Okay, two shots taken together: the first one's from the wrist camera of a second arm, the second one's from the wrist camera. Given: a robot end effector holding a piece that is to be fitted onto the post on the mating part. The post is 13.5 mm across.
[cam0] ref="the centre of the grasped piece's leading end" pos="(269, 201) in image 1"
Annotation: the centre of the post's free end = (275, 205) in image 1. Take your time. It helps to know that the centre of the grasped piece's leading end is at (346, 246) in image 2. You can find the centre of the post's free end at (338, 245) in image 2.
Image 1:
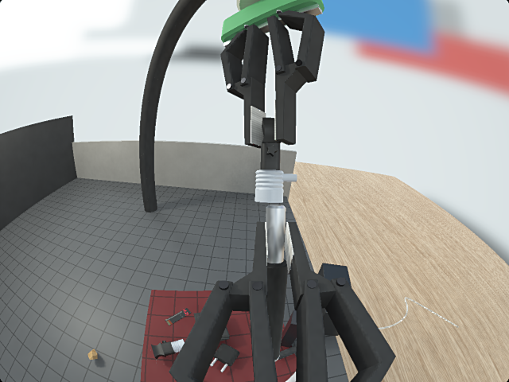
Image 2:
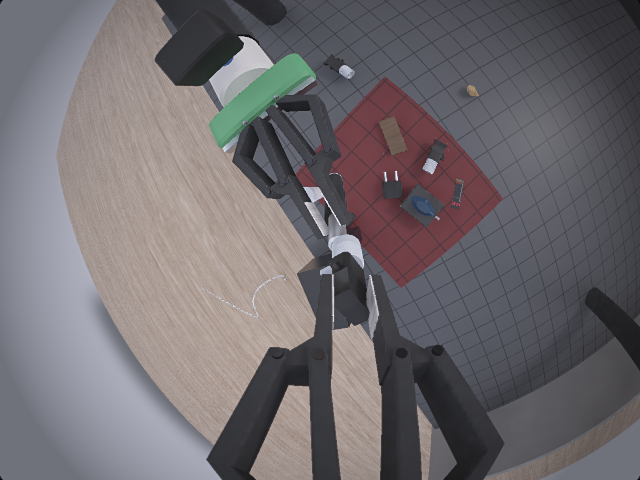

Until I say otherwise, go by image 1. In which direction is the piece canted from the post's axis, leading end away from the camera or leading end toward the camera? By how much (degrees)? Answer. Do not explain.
Toward, 0.8°
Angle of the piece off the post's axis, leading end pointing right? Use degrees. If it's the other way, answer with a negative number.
-0.4
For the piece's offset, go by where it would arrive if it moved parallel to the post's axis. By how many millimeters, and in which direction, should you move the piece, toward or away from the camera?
2.1 mm toward the camera
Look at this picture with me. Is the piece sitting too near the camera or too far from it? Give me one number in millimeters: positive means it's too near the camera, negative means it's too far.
-2.1 mm
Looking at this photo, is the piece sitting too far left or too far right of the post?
It's sitting too far left.
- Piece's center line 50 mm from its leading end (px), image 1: (270, 130)
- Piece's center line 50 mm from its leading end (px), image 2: (351, 301)
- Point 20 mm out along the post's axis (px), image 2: (339, 263)
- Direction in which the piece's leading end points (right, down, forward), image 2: [0.03, -0.54, 0.84]
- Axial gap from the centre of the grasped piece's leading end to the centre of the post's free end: 2.0 mm
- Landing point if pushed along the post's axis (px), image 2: (345, 245)
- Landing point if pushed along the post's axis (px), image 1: (268, 204)
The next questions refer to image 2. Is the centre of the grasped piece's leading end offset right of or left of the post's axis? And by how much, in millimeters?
Right, 5.2 mm
